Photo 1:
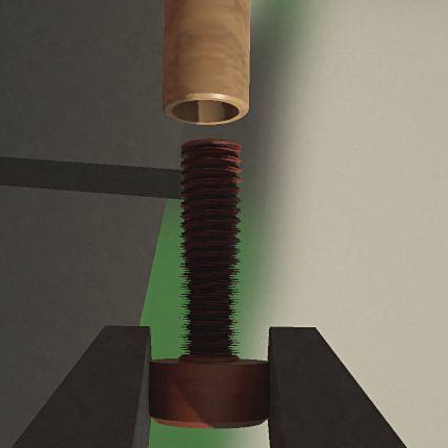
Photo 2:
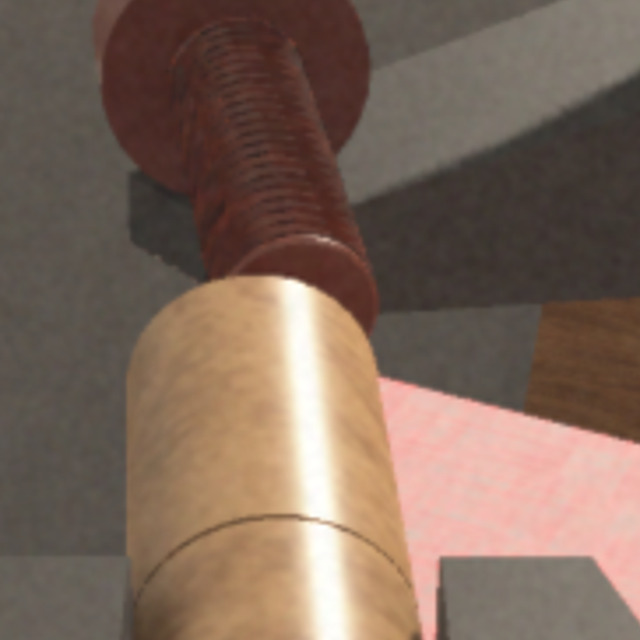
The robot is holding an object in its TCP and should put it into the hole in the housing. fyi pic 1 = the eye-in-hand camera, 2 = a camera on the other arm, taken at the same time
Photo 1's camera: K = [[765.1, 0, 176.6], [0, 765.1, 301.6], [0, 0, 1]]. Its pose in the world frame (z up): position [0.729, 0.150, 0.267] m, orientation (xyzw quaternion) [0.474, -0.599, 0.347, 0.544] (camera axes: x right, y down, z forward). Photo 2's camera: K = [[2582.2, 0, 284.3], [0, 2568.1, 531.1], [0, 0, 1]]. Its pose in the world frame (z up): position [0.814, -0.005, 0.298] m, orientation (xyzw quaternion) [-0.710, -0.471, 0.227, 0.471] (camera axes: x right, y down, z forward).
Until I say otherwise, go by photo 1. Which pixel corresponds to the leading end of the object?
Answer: (210, 145)

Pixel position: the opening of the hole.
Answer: (205, 111)

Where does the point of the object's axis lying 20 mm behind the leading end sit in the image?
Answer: (209, 302)

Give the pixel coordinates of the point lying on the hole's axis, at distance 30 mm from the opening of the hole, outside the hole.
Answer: (200, 341)

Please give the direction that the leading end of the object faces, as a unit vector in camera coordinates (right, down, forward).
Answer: [0.01, -1.00, 0.02]

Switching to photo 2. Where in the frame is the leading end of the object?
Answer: (298, 312)

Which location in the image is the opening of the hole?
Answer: (251, 383)

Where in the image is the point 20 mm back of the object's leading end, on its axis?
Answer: (251, 134)

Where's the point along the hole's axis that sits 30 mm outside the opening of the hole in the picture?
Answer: (227, 117)

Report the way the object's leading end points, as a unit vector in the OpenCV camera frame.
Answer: [0.12, 0.55, -0.83]

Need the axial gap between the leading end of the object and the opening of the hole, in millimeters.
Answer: 5.2 mm

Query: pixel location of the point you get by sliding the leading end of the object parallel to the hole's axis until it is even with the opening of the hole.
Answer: (305, 366)

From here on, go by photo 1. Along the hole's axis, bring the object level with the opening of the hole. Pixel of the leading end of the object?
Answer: (211, 105)

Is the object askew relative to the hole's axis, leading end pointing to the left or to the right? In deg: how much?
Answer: left, 1°

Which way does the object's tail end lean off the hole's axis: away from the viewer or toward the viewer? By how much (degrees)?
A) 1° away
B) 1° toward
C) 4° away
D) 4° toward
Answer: C

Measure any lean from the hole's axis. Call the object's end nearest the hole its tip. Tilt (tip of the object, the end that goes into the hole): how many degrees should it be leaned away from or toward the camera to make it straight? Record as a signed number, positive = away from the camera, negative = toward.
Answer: 4°

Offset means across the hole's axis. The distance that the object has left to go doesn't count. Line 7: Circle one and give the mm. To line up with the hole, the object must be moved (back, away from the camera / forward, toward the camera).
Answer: Back, away from the camera, 2.4 mm

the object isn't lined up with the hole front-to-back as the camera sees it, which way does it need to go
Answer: back, away from the camera

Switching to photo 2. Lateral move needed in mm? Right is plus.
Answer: -2.5 mm

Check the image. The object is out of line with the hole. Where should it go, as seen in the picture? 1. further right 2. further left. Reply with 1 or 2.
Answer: 2
